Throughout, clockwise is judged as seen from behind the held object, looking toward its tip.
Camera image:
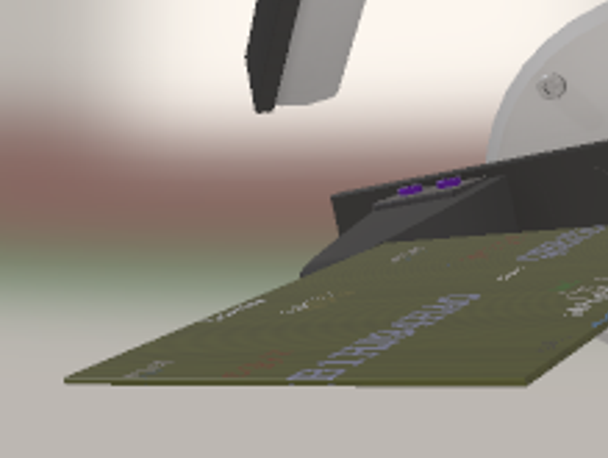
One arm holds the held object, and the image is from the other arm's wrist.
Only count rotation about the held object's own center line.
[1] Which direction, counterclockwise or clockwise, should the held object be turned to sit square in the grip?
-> clockwise
